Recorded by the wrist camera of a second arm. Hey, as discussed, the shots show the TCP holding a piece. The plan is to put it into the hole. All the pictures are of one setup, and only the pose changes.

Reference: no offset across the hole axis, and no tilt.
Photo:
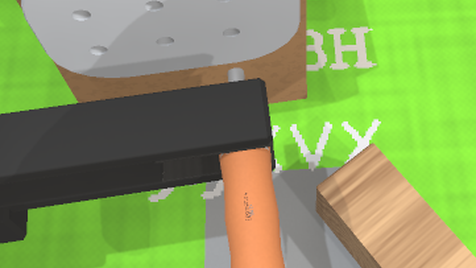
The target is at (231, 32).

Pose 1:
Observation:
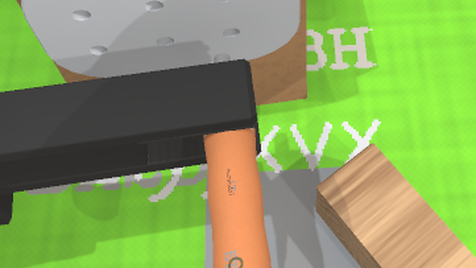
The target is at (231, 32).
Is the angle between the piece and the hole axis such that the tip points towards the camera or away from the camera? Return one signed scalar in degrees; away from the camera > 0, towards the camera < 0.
5
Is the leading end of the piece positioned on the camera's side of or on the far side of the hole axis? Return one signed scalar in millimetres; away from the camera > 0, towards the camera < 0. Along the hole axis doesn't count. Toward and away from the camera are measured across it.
-1.2
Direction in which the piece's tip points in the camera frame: [-0.16, -0.77, 0.61]

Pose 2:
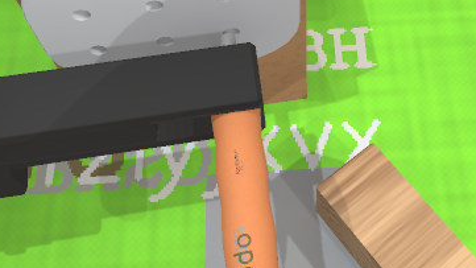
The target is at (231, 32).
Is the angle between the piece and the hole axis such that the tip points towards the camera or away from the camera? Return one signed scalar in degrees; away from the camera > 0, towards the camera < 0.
0
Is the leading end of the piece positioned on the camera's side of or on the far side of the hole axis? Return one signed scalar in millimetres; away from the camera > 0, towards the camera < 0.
1.1
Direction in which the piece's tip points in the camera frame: [-0.16, -0.83, 0.54]

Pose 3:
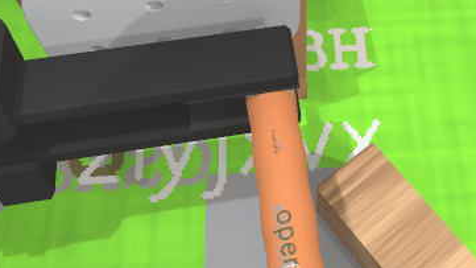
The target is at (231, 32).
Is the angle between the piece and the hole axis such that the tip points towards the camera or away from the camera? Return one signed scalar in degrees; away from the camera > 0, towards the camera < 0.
7
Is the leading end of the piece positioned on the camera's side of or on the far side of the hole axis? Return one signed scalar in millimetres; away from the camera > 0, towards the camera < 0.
-0.6
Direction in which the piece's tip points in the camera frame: [-0.16, -0.75, 0.64]

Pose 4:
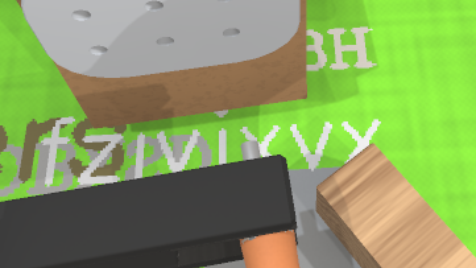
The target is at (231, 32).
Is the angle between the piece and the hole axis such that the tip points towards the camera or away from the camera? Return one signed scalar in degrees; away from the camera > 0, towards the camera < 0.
-1
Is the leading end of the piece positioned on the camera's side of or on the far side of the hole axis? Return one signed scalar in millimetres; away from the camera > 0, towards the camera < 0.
-1.4
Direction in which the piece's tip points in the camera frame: [-0.23, -0.83, 0.51]

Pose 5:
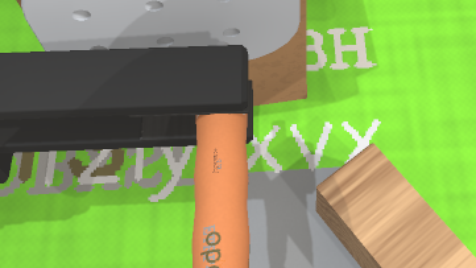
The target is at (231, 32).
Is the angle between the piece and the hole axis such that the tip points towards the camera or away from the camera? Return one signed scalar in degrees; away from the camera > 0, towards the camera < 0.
9
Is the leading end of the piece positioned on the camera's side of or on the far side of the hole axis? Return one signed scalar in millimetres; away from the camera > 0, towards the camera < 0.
0.0
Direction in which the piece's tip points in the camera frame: [-0.08, -0.74, 0.67]
